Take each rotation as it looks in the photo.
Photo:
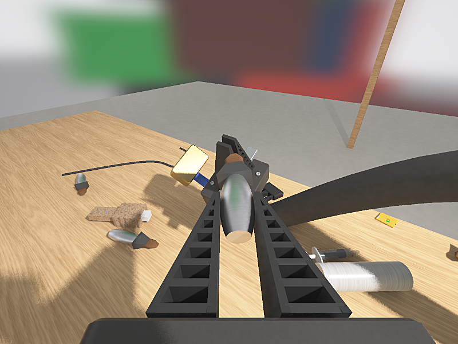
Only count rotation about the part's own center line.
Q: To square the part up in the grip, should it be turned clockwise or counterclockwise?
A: clockwise
